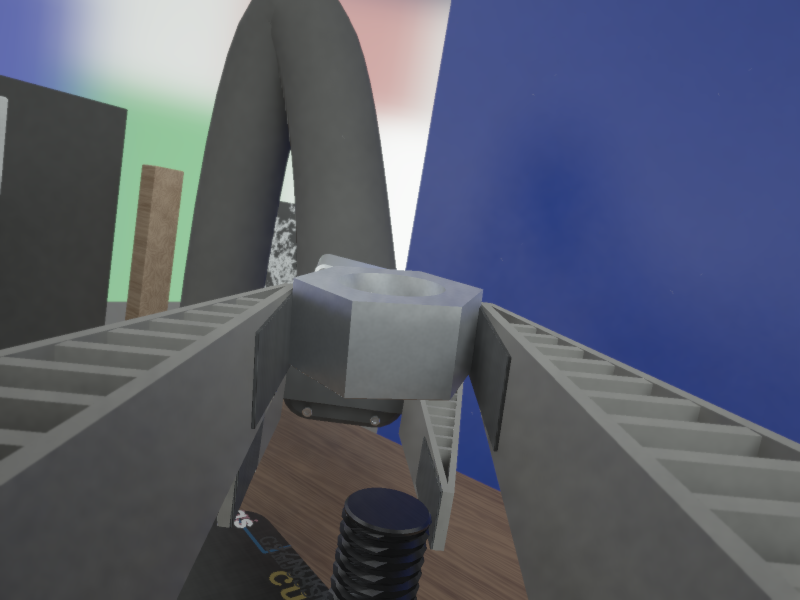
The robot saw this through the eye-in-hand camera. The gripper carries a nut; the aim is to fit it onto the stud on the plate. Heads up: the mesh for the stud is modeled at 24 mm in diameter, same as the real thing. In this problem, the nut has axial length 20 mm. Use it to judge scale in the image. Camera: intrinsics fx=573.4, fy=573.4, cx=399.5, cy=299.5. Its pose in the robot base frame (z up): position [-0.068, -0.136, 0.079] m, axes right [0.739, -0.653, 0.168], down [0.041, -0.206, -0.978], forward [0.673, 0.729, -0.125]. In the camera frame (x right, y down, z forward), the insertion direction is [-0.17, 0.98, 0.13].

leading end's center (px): (383, 367)
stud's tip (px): (388, 507)
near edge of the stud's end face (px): (385, 528)
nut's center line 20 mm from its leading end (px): (391, 285)
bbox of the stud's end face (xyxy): [347, 487, 428, 529]
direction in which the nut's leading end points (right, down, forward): [-0.10, 0.97, 0.22]
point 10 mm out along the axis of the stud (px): (394, 471)
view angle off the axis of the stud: 63°
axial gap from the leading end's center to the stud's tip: 39.3 mm
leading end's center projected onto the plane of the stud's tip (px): (357, 521)
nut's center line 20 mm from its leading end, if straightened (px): (397, 285)

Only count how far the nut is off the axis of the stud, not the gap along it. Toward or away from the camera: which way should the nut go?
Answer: Away from the camera

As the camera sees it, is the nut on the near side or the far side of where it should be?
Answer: the near side

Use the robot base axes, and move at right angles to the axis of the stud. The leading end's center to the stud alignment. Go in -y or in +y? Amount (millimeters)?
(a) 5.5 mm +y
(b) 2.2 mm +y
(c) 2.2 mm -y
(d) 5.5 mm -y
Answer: b

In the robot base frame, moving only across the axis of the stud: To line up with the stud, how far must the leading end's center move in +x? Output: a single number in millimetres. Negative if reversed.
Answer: 12.1

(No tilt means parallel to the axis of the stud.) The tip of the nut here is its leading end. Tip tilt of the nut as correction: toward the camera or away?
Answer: As correction, the tip should be tilted 6° toward the camera.

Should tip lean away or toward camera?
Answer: toward

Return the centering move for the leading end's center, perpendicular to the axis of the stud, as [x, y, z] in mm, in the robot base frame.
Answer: [12.1, 2.2, 0.0]

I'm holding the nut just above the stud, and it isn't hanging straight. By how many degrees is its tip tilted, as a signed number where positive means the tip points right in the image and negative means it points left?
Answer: 4°

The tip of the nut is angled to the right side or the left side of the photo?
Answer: It is angled to the right side.

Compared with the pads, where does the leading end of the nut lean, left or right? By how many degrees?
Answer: 0°

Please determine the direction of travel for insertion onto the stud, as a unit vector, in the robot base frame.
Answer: [0.00, 0.00, -1.00]
